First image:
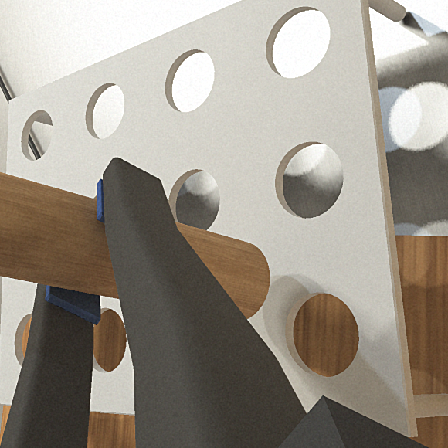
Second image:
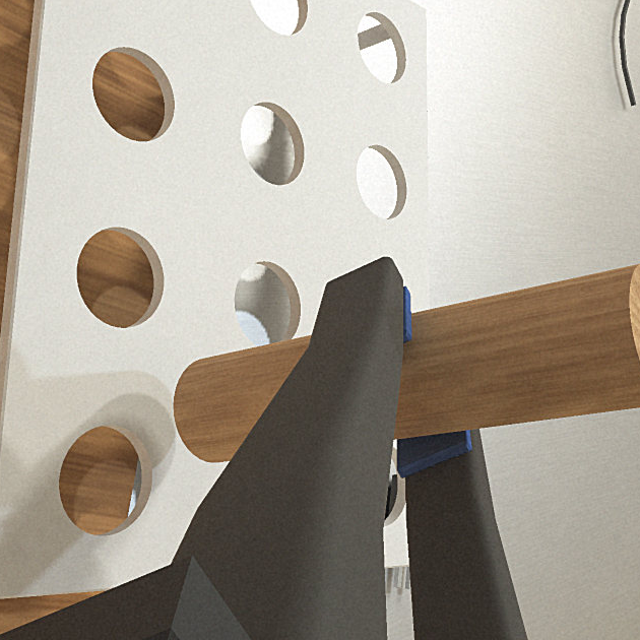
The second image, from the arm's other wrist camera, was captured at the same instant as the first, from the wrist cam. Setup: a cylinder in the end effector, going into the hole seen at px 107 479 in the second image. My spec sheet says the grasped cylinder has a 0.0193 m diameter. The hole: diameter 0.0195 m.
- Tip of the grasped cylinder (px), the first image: (238,281)
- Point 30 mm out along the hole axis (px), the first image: (241,329)
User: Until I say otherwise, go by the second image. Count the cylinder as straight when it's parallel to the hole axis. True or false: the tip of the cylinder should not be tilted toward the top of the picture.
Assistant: False
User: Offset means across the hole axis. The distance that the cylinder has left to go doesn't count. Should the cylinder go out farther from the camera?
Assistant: No
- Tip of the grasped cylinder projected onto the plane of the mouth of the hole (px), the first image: (272,285)
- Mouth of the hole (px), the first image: (320,334)
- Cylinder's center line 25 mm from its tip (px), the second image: (316,391)
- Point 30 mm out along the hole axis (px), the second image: (213,478)
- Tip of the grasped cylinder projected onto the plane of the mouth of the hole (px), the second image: (167,413)
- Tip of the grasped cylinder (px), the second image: (212,409)
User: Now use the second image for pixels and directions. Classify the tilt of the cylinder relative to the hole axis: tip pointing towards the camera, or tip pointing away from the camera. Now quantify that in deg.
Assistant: 5.5 degrees towards
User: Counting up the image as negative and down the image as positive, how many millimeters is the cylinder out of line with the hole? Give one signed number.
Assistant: -12 mm
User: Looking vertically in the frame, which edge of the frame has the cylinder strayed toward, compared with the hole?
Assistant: The top edge
